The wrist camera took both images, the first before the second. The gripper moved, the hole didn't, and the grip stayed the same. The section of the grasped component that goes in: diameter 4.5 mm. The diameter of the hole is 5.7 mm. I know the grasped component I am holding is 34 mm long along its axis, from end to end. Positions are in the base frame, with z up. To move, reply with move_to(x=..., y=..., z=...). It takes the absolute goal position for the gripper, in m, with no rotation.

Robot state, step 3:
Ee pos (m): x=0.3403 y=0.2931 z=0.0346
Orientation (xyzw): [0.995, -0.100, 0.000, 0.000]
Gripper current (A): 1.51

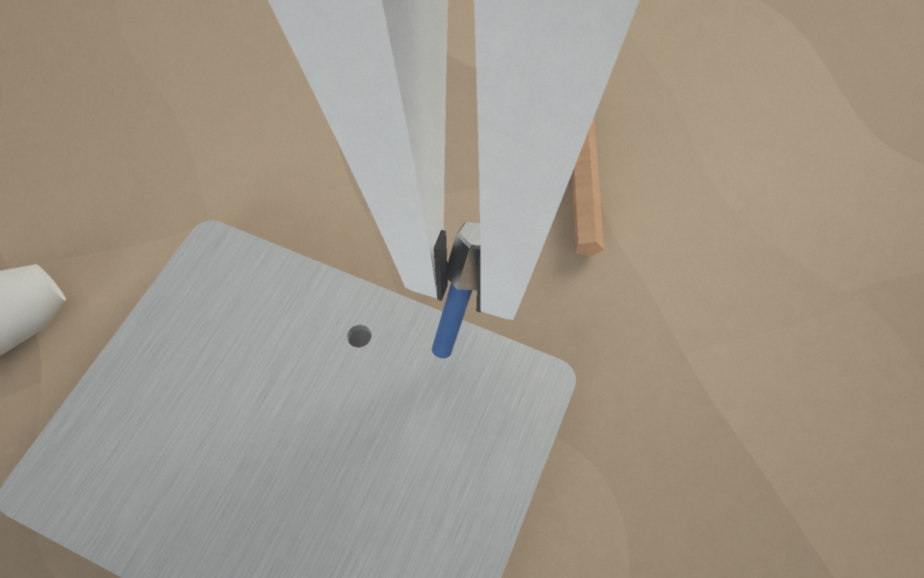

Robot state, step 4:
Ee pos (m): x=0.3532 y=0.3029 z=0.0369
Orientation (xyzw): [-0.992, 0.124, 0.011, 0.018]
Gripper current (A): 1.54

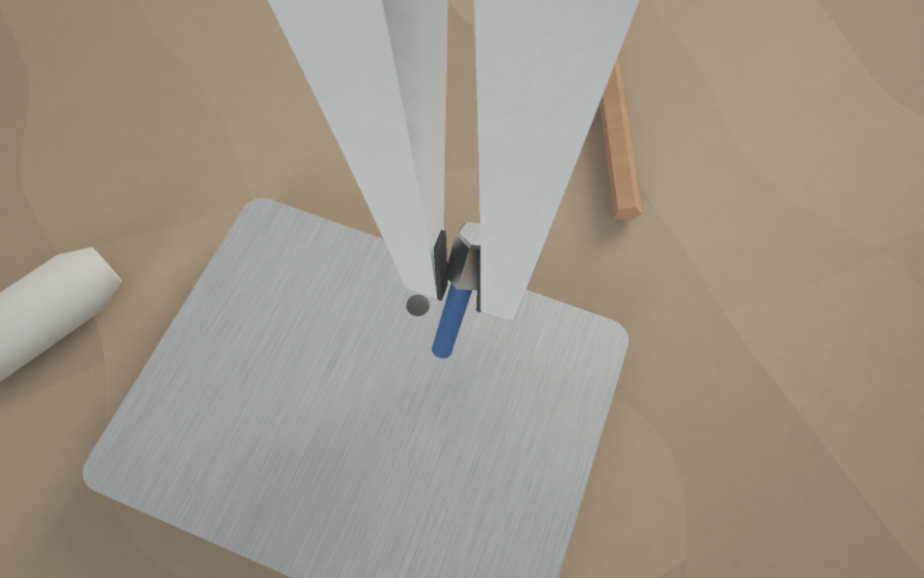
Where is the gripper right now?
x=0.3532 y=0.3029 z=0.0369

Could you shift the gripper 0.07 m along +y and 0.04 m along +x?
move_to(x=0.3932, y=0.3729, z=0.0369)
